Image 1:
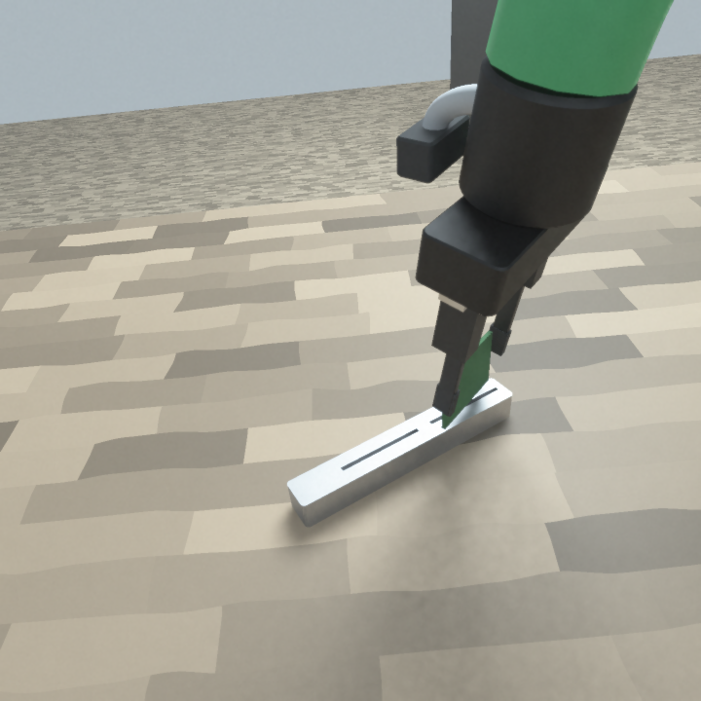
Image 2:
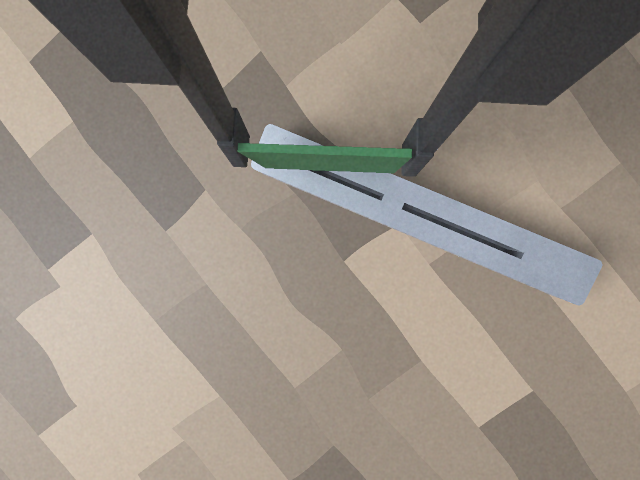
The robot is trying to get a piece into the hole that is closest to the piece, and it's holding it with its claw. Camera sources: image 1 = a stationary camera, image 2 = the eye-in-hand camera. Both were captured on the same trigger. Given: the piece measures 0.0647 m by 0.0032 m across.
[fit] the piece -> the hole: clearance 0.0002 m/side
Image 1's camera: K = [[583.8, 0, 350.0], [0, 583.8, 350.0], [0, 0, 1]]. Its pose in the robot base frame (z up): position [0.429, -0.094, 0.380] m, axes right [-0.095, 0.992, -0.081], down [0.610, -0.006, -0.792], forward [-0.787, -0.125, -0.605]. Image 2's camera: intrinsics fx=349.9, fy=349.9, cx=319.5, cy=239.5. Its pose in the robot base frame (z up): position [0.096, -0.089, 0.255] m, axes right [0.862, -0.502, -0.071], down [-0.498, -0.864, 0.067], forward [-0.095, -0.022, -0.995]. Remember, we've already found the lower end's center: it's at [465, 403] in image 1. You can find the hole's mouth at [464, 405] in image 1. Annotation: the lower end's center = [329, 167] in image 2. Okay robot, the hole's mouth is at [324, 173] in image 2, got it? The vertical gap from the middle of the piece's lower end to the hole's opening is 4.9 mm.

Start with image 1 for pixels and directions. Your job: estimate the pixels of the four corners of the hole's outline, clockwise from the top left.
[428, 421], [495, 386], [498, 389], [431, 424]
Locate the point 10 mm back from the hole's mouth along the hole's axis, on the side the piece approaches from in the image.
[465, 395]
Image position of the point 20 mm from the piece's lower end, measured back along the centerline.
[466, 383]
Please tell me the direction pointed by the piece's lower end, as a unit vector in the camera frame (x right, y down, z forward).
[0.08, 0.79, 0.60]
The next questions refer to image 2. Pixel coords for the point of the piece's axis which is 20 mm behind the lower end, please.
[327, 161]
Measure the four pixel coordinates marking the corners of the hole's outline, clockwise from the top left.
[268, 145], [384, 194], [381, 200], [265, 152]
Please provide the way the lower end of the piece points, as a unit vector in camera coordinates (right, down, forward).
[0.07, -0.07, 1.00]
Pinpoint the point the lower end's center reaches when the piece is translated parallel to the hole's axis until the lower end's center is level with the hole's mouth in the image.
[329, 169]
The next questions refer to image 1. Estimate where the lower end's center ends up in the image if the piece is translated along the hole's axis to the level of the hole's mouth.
[465, 408]
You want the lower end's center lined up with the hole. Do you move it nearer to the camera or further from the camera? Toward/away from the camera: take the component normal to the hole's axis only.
further
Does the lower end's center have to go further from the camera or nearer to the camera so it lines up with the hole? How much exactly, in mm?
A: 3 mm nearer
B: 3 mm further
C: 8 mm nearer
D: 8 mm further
B
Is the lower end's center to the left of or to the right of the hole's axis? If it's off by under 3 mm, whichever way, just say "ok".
ok
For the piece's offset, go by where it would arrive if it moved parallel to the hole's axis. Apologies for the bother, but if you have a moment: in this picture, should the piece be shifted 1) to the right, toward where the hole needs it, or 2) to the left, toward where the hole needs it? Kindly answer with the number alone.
2
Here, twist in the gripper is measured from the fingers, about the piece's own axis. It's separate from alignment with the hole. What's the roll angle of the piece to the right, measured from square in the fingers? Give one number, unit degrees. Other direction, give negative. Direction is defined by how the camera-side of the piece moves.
+0.4
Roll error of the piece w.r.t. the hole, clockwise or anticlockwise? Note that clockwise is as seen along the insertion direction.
anticlockwise
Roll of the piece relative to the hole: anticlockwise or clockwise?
anticlockwise
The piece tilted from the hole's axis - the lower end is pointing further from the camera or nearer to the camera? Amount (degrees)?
0.0°
